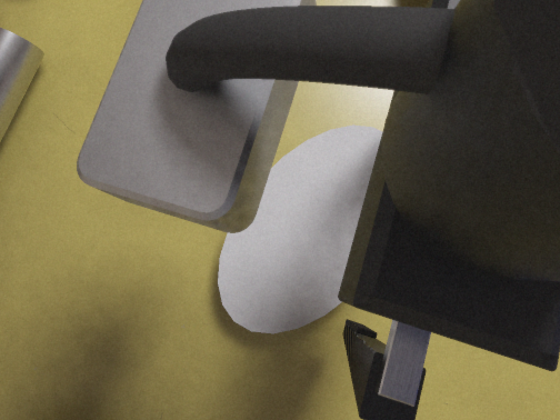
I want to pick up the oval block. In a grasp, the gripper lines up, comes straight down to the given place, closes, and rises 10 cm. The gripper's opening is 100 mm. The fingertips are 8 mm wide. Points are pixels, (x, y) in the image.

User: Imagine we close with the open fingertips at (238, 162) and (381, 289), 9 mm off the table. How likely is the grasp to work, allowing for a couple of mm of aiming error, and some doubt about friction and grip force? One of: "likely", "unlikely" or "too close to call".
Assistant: likely
